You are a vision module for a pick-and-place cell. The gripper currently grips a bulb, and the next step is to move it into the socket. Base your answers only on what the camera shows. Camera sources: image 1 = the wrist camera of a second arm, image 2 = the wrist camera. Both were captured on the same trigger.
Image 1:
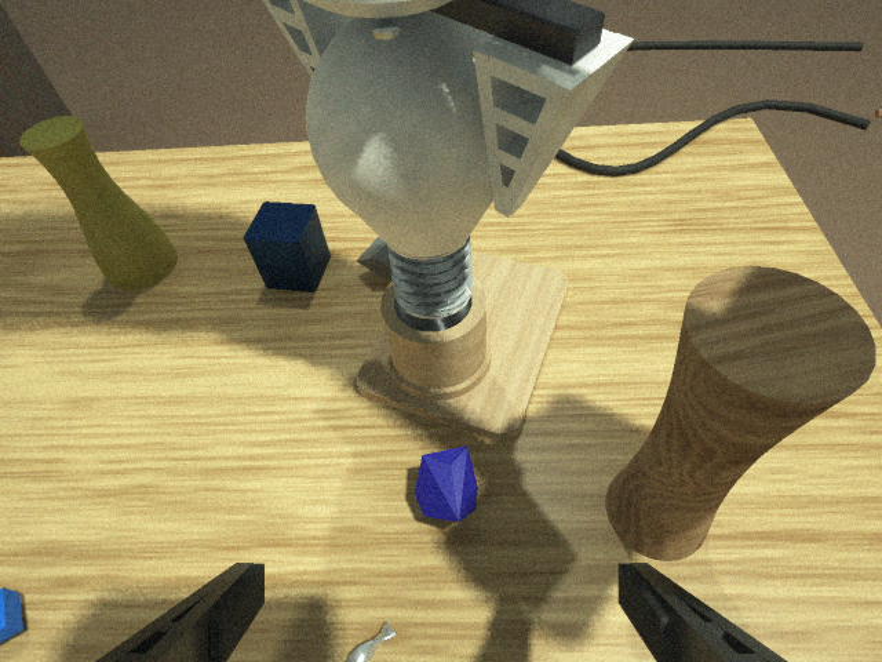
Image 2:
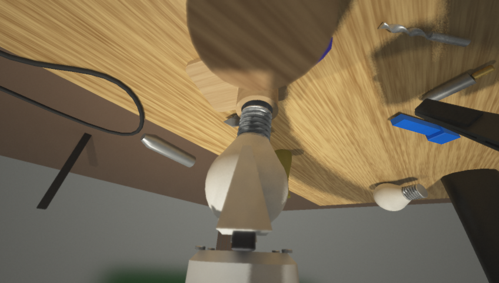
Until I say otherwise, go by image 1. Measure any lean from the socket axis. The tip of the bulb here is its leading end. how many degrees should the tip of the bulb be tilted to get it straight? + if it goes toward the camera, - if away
-5°
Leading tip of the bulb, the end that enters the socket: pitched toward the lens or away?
Toward the lens
